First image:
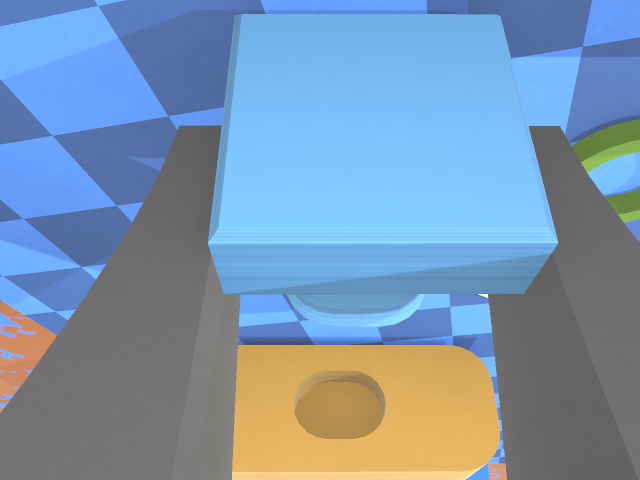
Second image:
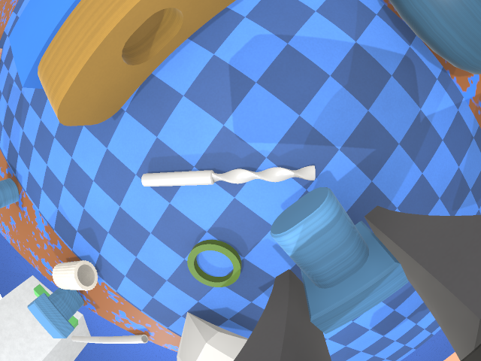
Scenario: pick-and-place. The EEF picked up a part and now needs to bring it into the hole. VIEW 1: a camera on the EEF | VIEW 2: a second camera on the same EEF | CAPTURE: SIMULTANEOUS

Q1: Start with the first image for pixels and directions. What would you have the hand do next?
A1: It's lined up and straight, so guide it straight in.
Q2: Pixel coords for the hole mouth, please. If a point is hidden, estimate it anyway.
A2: (339, 403)
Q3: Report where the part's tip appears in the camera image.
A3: (355, 281)
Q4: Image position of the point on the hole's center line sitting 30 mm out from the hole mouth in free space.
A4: (344, 364)
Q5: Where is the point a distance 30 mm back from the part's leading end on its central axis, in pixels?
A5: (369, 158)
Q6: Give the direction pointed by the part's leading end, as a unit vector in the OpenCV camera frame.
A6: [0.00, 0.53, 0.85]
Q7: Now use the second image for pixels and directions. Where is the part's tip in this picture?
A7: (298, 210)
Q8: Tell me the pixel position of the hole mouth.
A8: (153, 37)
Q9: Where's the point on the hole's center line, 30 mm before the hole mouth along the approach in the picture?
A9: (210, 102)
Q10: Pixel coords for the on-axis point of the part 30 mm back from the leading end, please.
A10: (345, 270)
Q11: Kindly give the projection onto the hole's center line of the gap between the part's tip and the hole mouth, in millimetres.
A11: 69.6 mm
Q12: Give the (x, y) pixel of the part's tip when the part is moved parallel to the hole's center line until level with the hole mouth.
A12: (152, 37)
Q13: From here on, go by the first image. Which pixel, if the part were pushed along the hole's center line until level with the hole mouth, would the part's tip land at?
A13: (340, 405)
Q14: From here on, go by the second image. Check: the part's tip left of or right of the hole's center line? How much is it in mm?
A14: left, 0.3 mm
